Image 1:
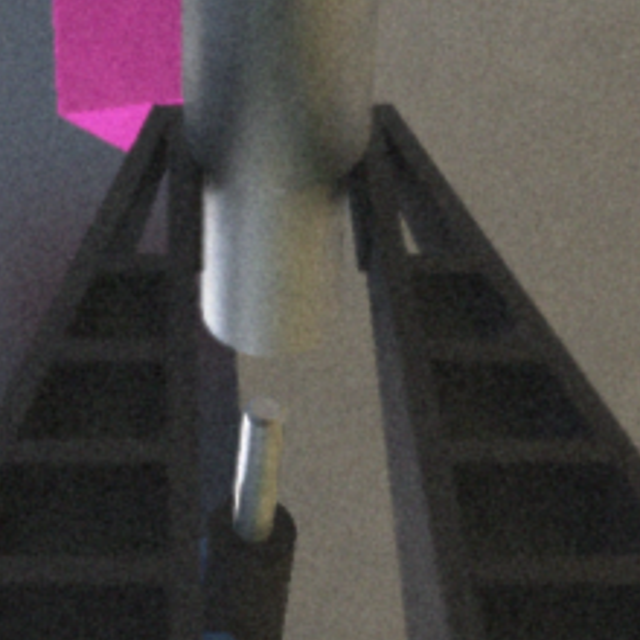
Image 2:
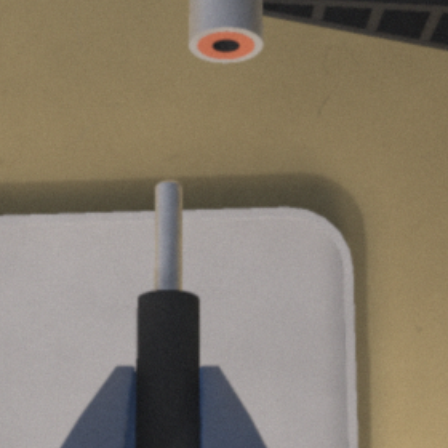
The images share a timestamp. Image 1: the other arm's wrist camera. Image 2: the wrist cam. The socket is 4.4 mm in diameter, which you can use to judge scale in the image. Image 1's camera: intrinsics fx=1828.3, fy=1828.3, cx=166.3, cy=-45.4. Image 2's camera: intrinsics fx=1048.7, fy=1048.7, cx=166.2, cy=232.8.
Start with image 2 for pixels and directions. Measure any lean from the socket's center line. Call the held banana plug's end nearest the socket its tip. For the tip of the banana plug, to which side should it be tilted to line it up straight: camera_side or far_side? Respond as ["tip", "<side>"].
["tip", "camera_side"]
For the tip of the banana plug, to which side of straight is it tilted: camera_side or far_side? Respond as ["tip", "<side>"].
["tip", "far_side"]
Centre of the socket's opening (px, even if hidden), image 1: (270, 305)
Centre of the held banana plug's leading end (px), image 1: (266, 408)
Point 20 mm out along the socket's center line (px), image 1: (266, 460)
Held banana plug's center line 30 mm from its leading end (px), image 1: (244, 602)
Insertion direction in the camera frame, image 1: [-0.01, -0.81, -0.58]
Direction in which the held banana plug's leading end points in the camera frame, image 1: [0.05, -0.82, -0.57]
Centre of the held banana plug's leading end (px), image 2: (169, 183)
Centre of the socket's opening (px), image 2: (225, 45)
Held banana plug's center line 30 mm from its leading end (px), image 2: (168, 381)
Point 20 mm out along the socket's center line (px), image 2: (226, 165)
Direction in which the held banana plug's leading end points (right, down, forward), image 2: [0.01, -0.93, 0.36]
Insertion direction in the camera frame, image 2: [0.02, -0.95, 0.31]
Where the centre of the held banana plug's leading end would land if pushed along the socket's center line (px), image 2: (171, 46)
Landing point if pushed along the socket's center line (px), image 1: (271, 234)
